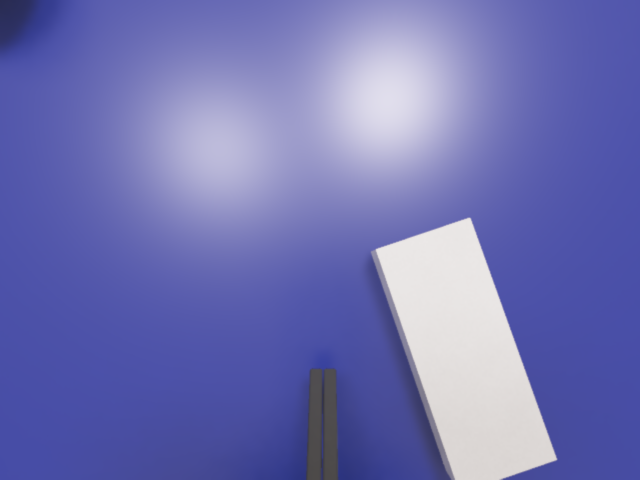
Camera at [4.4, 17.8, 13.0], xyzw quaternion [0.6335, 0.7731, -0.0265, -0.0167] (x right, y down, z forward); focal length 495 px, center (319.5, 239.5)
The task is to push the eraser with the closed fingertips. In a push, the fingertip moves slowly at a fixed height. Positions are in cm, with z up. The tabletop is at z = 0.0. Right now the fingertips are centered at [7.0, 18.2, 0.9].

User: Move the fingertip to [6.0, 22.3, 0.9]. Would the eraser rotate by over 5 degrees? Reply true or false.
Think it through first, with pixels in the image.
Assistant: The push goes from [322, 379] to [497, 371].
In the image, it goes mostly right.
The center of mass is at [457, 348].
The push's line passes below the center of mass.
Pushing right, below the center of mass, turns it counterclockwise.
Answer: true

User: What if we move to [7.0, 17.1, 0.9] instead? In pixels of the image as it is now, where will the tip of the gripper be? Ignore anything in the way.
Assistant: [275, 370]

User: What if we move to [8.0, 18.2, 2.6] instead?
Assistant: [313, 445]
